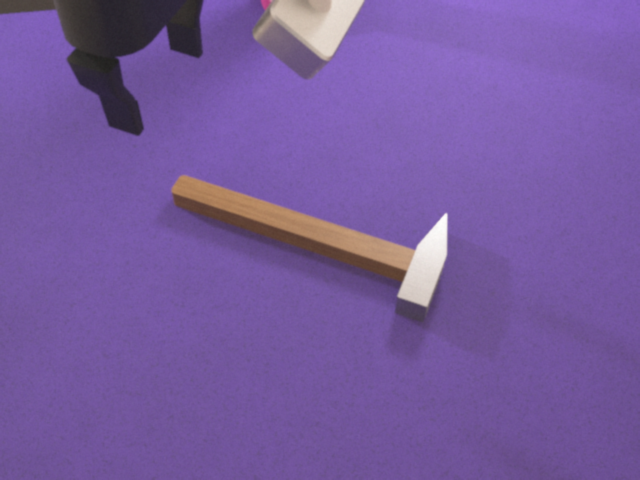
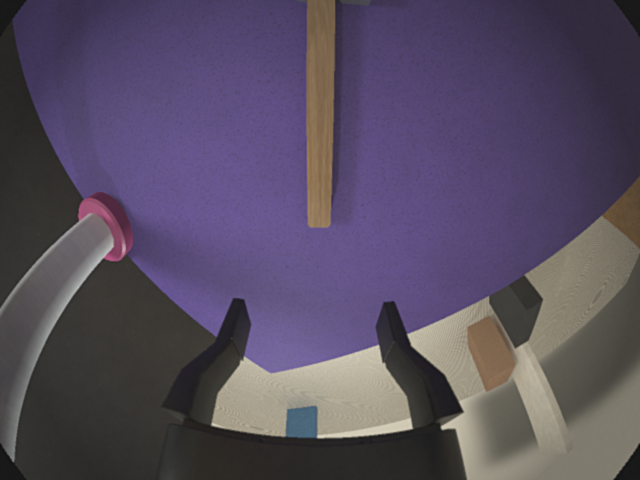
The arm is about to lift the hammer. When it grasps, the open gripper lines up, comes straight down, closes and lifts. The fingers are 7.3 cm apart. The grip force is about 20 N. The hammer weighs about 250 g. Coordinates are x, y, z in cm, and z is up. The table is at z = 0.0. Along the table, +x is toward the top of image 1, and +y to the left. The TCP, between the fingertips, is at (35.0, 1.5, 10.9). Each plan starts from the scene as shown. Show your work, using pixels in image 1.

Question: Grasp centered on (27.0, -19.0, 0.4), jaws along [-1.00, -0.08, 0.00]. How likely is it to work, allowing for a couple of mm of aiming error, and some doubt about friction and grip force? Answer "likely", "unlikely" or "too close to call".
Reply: Open fingertips: (445, 237) and (463, 322)
Their height above the table: 0.4 cm
Way in: a finger hits the hammer at (446, 223).
Answer: unlikely

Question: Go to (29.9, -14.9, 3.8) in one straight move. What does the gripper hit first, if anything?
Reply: Path of the gripper's tip: (157, 87) to (399, 216)
Height above the table: 10.9 cm to 3.8 cm
Nothing is in the way.
Answer: Nothing
